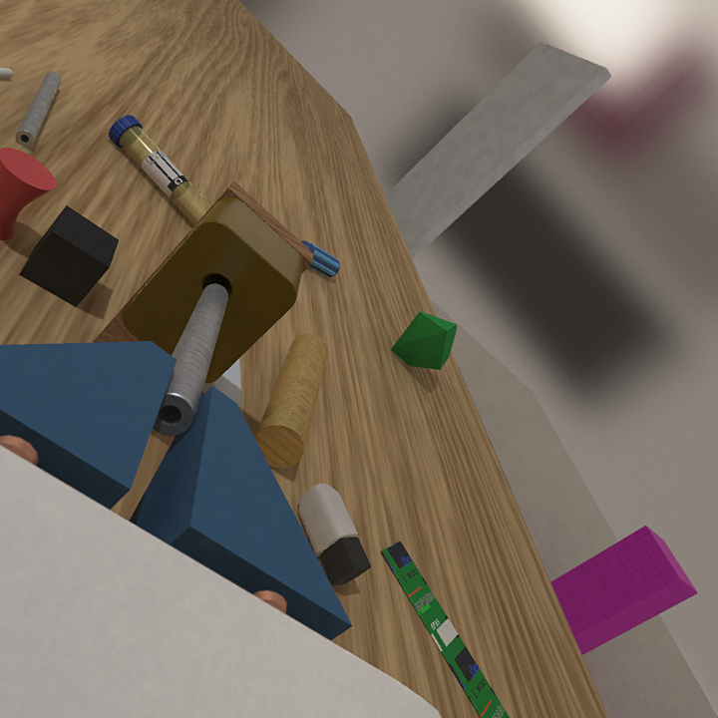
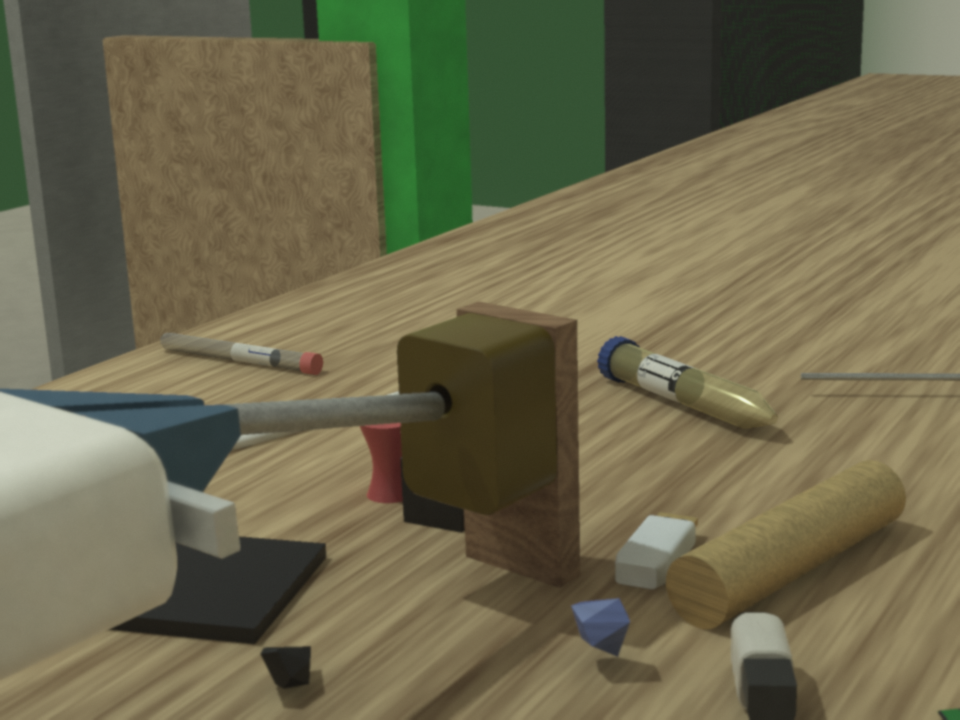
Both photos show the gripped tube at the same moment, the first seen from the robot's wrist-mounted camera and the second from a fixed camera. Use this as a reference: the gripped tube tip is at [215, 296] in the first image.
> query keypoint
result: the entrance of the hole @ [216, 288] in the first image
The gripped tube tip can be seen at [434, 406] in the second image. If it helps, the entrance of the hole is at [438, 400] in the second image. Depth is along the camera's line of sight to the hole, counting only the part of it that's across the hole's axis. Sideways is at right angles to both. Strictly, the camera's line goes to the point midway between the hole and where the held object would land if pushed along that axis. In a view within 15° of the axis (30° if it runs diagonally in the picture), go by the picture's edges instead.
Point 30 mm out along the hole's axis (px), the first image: [195, 328]
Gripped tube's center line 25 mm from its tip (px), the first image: [208, 315]
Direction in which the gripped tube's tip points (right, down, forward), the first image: [-0.14, -0.32, 0.94]
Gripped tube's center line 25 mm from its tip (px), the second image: [376, 410]
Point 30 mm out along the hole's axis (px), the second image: [371, 427]
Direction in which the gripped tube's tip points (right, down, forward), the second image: [0.65, -0.02, 0.76]
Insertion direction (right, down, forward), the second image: [0.64, -0.25, 0.73]
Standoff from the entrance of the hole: 3 mm
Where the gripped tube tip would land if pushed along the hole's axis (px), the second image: [441, 403]
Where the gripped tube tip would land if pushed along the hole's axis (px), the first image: [217, 292]
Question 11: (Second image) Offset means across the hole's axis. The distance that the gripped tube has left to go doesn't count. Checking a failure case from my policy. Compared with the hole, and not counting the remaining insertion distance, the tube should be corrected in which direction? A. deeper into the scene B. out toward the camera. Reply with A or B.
A
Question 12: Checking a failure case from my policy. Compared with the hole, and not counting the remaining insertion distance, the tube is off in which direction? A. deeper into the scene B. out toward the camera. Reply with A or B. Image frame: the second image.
B
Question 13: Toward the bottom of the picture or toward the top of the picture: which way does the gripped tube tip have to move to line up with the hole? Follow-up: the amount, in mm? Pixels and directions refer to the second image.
Up, 1 mm
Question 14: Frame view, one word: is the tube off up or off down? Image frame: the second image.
down
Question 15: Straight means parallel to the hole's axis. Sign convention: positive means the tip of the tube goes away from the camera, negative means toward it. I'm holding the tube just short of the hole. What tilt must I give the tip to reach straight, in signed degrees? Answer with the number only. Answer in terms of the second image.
-4
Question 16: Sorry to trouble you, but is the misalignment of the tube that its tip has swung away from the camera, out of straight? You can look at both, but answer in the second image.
Yes
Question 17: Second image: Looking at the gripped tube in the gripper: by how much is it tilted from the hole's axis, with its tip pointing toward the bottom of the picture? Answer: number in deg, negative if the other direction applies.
12
